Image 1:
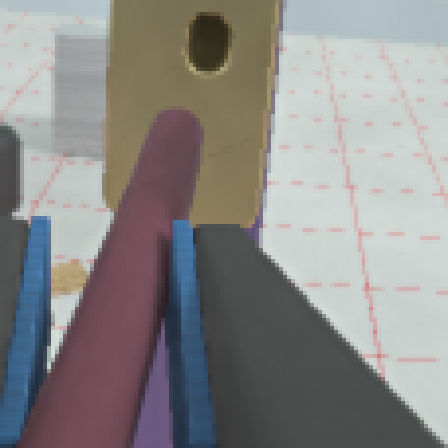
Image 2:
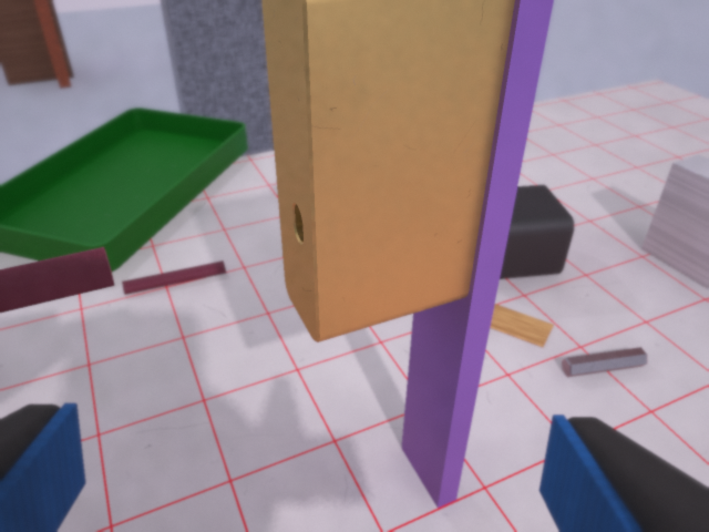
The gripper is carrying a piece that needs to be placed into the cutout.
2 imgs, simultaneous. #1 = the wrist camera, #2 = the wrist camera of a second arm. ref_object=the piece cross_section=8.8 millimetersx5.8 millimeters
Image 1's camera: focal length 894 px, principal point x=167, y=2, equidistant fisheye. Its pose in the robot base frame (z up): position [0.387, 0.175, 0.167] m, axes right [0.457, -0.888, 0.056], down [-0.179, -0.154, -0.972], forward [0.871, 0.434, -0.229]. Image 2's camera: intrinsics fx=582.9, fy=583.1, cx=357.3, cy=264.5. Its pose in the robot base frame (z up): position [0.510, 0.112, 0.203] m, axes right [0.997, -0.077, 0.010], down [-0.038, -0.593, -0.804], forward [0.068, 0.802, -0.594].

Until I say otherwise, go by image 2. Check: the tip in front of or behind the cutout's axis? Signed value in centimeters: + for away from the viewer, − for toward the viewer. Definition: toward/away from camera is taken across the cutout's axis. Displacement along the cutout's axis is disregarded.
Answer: 0.00
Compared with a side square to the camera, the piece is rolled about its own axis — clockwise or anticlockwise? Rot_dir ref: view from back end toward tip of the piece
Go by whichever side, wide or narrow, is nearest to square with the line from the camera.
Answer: Clockwise
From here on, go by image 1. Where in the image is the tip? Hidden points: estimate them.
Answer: x=176, y=146
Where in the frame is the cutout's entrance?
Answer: x=208, y=44
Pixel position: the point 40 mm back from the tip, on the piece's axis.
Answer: x=105, y=365
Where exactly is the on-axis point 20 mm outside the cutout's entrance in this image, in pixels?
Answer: x=195, y=84
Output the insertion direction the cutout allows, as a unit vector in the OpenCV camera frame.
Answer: [0.12, -0.22, 0.97]
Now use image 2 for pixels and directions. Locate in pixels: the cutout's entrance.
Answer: x=297, y=223
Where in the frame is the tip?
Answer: x=109, y=266
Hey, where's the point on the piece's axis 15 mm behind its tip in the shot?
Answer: x=29, y=284
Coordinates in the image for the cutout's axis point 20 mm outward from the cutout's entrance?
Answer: x=211, y=243
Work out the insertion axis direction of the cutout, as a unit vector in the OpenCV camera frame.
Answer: [0.91, -0.24, 0.34]
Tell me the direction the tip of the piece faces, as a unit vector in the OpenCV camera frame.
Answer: [0.91, -0.24, 0.34]
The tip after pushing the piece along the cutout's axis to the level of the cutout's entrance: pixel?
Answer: x=297, y=223
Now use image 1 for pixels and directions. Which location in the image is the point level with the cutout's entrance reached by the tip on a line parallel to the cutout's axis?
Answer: x=208, y=44
